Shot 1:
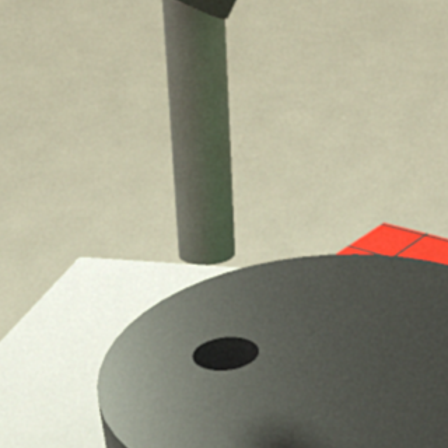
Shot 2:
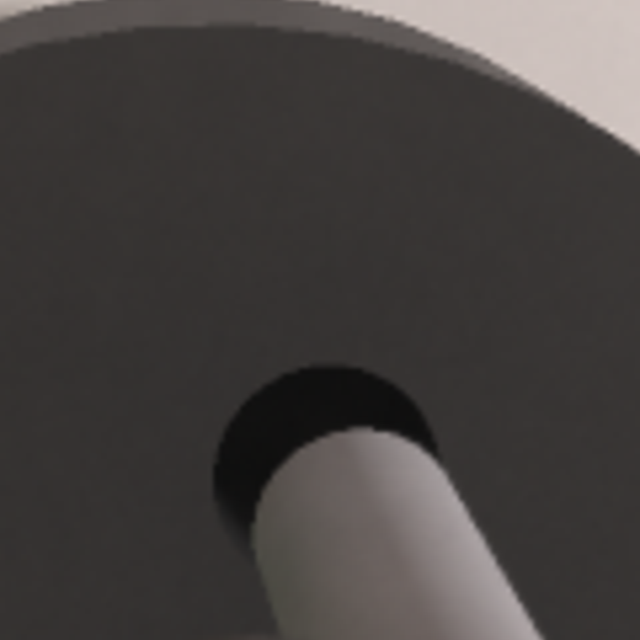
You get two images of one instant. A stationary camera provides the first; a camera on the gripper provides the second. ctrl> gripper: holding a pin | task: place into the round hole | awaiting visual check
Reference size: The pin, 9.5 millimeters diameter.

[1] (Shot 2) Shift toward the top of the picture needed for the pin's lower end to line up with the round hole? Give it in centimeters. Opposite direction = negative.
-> -0.14
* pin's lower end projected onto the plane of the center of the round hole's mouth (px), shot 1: [217, 354]
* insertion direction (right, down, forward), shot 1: [0.04, 0.88, 0.48]
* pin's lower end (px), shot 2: [356, 531]
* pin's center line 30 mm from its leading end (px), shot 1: [197, 77]
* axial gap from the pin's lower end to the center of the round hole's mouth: 1.96 cm
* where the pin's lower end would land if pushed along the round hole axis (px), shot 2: [327, 452]
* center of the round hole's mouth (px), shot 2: [326, 479]
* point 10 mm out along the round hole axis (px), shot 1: [220, 303]
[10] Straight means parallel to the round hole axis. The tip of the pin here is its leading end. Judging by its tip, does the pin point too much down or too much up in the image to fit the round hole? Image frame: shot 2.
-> up
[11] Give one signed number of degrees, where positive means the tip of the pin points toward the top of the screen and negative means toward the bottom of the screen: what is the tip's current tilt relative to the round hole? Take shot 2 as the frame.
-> 3
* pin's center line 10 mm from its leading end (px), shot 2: [383, 592]
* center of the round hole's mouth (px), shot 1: [225, 353]
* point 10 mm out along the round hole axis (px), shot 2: [340, 518]
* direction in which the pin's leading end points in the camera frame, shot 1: [-0.01, 0.90, 0.43]
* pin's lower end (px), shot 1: [207, 254]
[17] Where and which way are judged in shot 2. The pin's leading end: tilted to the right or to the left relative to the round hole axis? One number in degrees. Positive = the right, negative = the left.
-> -3
